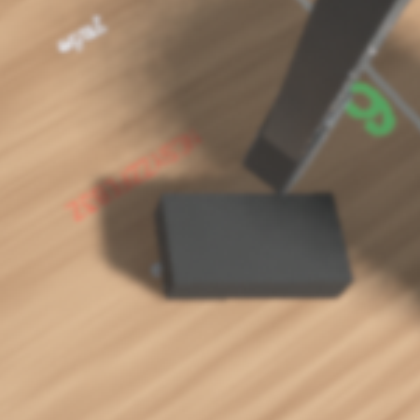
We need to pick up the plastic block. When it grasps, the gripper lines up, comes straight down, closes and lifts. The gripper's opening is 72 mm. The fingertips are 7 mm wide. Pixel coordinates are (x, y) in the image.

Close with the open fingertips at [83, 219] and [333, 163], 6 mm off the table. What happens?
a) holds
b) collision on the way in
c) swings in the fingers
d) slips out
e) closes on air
d
